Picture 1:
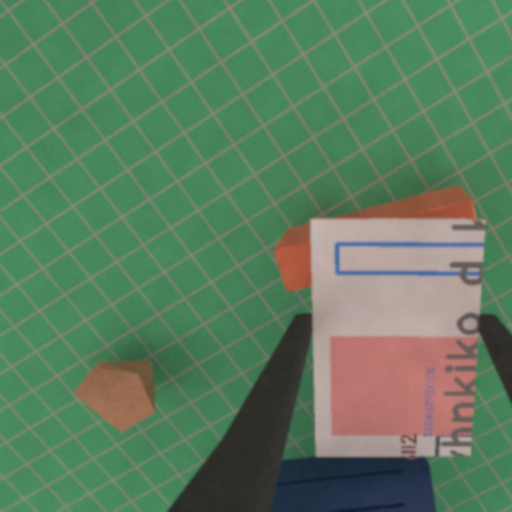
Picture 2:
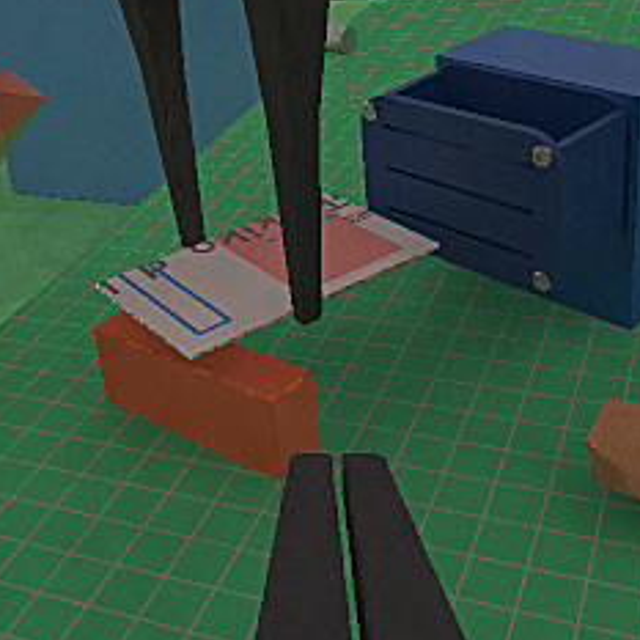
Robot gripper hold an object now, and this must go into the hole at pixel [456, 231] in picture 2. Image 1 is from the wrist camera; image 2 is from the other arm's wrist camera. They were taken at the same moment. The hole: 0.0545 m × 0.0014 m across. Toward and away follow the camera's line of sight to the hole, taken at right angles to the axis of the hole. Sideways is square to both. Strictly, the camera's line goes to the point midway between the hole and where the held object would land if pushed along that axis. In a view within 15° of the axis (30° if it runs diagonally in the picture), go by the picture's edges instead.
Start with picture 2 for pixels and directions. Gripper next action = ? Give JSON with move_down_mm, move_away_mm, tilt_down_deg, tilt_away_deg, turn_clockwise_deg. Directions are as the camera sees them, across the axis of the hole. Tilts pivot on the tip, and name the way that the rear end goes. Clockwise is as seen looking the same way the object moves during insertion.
{"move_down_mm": 14.6, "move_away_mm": -20.1, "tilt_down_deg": 5, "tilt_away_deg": -6, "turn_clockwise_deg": 1}
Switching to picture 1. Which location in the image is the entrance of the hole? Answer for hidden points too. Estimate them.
(325, 479)
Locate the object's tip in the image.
(393, 456)
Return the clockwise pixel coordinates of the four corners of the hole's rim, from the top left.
(252, 485), (399, 469), (399, 472), (251, 488)
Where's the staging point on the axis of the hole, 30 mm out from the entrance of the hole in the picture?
(312, 405)
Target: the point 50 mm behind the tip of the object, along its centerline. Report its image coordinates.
(396, 325)
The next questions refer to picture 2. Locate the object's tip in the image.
(381, 217)
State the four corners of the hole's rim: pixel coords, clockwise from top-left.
(390, 206), (529, 254), (529, 258), (391, 210)
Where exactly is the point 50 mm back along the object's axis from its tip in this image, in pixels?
(248, 273)
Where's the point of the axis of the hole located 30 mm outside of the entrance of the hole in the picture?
(389, 270)
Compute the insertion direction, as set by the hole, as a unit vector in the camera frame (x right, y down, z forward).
[0.72, -0.35, 0.59]
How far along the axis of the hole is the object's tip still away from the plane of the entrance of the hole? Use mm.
6 mm
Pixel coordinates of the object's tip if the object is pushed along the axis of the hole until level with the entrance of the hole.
(394, 210)
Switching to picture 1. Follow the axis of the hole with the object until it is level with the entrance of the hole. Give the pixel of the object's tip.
(395, 470)
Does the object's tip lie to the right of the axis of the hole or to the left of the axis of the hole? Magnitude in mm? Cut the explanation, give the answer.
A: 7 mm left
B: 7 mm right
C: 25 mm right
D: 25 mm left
C
